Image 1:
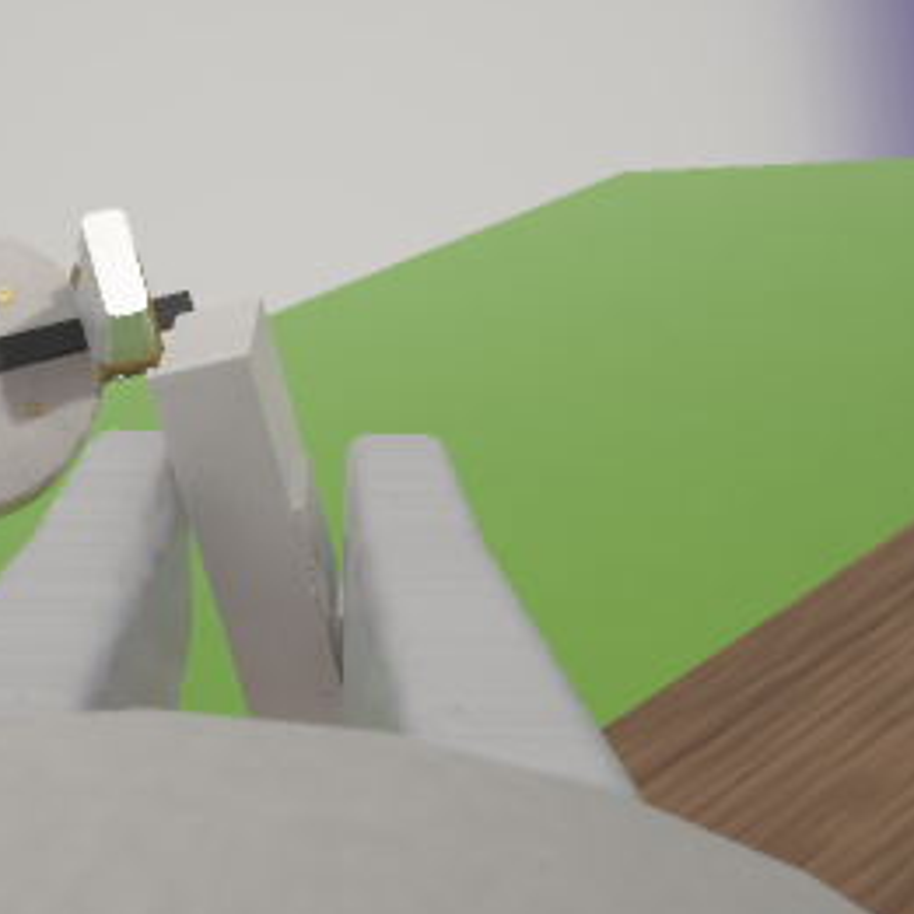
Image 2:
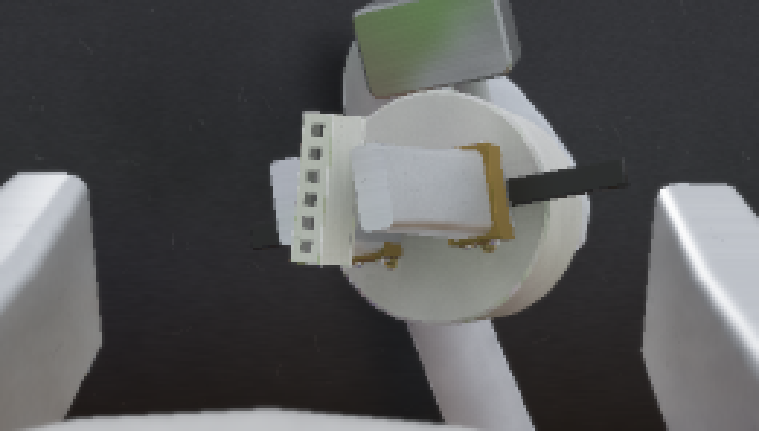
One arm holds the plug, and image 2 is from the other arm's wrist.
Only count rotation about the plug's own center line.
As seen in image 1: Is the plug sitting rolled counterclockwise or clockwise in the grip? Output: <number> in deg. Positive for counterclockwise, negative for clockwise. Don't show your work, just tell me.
15.0
